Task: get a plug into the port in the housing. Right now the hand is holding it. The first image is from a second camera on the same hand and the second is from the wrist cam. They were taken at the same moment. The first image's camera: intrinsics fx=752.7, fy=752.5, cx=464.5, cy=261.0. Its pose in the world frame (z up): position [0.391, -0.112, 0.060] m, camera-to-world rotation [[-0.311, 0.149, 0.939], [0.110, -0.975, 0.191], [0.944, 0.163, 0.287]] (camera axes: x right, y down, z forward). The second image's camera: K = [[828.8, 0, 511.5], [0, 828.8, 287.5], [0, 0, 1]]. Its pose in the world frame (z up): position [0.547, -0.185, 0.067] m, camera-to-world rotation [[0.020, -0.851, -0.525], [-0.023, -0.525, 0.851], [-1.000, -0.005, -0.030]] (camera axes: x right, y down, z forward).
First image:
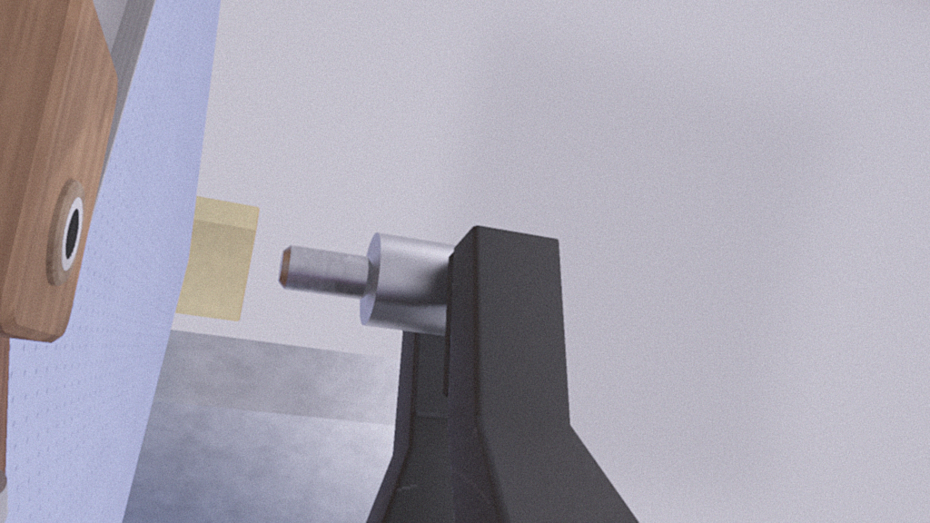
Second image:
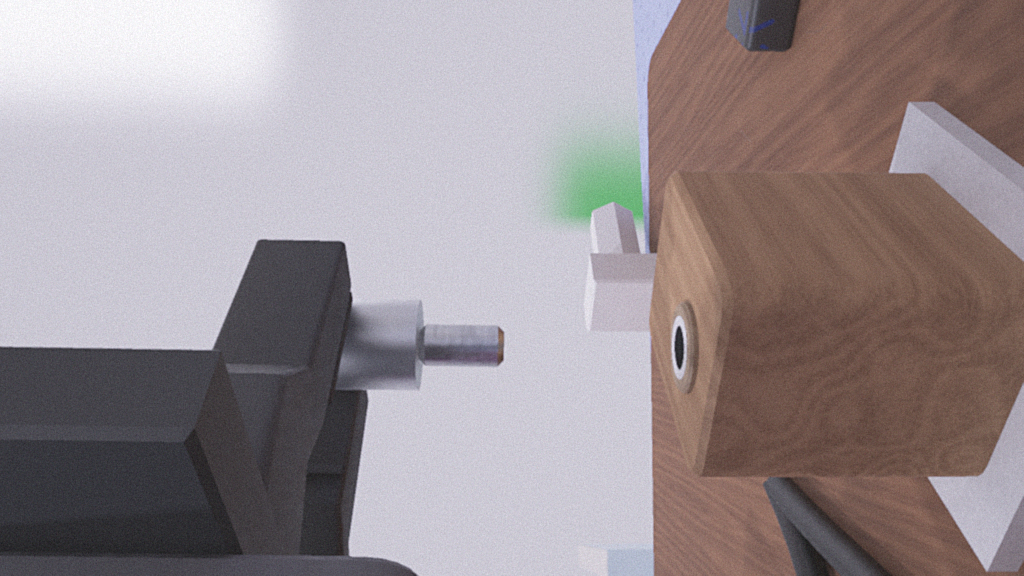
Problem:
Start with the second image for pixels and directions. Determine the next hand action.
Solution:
It's lined up and straight, so guide it straight in.
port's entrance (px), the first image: (72, 233)
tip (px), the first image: (280, 266)
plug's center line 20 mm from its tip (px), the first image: (438, 288)
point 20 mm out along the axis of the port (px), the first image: (254, 262)
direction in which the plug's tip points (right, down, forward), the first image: [-0.94, -0.15, -0.29]
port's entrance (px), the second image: (679, 347)
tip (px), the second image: (504, 346)
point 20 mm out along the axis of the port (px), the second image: (527, 347)
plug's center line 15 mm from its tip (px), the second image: (389, 344)
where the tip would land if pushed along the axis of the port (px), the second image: (679, 346)
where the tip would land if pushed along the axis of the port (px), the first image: (72, 233)
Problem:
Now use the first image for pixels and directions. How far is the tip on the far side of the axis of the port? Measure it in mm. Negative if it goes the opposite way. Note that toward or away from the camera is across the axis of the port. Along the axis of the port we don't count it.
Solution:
0.0
